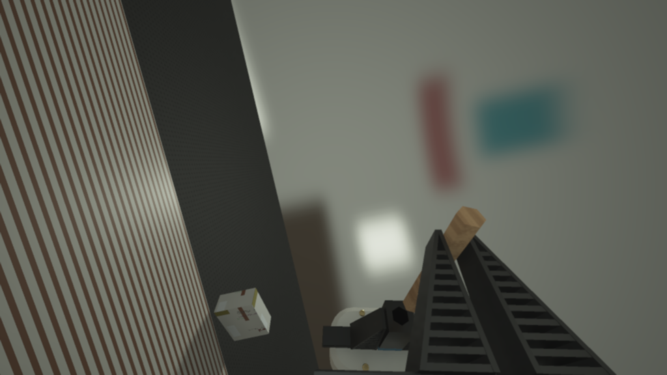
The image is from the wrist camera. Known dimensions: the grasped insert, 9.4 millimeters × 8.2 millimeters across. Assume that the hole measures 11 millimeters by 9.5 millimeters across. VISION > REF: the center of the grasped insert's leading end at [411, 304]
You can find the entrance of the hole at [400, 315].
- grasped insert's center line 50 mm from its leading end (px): [441, 260]
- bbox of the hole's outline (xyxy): [392, 307, 408, 324]
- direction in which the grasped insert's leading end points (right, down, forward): [-0.02, 0.71, 0.70]
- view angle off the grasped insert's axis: 26°
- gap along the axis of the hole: 20.3 mm
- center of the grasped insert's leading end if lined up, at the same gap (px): [408, 303]
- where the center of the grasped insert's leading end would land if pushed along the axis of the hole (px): [403, 316]

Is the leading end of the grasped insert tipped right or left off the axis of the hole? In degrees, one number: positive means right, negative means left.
0

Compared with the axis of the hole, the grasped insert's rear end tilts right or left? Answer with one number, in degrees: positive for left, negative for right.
0

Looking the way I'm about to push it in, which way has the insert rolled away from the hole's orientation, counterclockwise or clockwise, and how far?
Counterclockwise, 14°.

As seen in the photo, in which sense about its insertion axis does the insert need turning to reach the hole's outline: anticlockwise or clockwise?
clockwise
